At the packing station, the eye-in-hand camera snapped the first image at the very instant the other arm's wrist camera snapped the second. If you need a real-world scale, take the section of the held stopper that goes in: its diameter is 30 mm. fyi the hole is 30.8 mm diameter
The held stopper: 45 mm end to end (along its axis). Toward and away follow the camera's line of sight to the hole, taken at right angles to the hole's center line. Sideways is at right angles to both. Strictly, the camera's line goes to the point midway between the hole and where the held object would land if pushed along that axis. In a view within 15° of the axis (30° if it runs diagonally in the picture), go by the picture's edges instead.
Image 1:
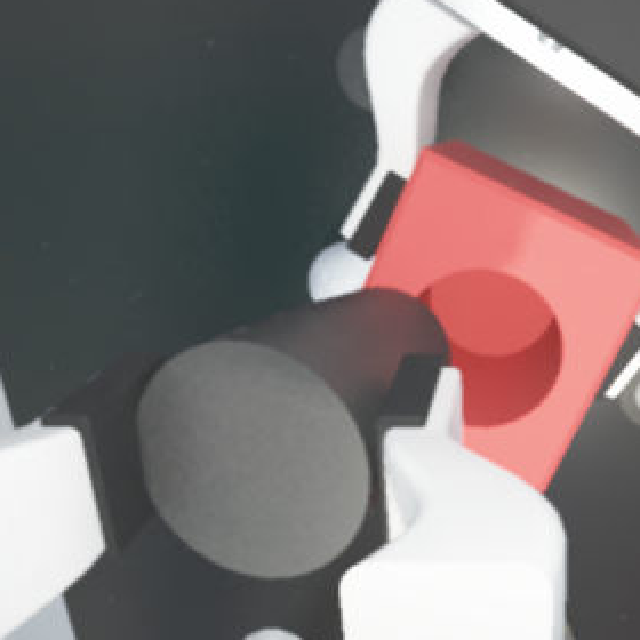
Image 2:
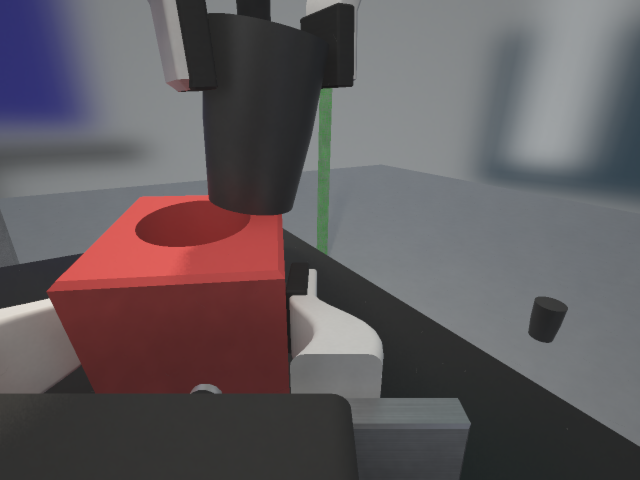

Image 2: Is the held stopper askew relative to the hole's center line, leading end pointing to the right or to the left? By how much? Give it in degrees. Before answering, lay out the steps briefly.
Leading end at (251, 201)
30 mm back along its center line: (262, 95)
If it were straight, that would be at (242, 94)
The difference has a component of 20.1 px to the right
At about 3.79 px/mm, that's 20.1 / 3.79 = 5.3 mm
Its back end leans asin(5.3 / 30) = 10° that way, so its leading end points to the left
Answer: 10° left
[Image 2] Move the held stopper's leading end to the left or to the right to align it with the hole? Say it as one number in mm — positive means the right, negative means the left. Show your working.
Leading end at (251, 201), hole at (195, 220)
Gap along the axis ≈ 2.5 mm
Pushed straight in, it lands at (252, 208)
Its miss has a component of 57.9 px to the right
Scale that way ≈ 3.49 px/mm
Offset = 57.9 / 3.49 = 16.6 mm
Answer: -16.6
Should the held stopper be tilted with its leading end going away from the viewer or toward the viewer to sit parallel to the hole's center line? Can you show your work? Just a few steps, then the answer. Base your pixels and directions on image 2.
If it were straight, the held stopper would be seen about 69° from end-on
It's seen about 73° from end-on
Its back end leans 73 - 69 = 4° away from the viewer, so its leading end points toward the viewer
Answer: away
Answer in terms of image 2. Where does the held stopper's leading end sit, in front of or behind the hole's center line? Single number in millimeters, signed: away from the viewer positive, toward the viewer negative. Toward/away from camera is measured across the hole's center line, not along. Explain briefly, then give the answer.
Image 2: leading end at (251, 201), hole at (195, 220)
Image 1: leading end at (384, 353), hole at (480, 350)
Let g be the gap along the axis, d the offset away from image 2's camera, and s the offset to the right in image 2
s ≈ 16.6 mm
In image 2 it looks 3.4 mm out along the axis: 0.92 g + 0.4 d - 0.04 s = 3.4
In image 1 it looks 4.5 mm out along the axis: 0.31 g + 0.95 d - 0.03 s = 4.5
Solving: g = 2.5 mm, d = 4.5 mm
Answer: 4.5
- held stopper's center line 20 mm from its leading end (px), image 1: (336, 393)
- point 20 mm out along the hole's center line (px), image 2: (182, 149)
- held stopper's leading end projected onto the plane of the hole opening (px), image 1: (387, 349)
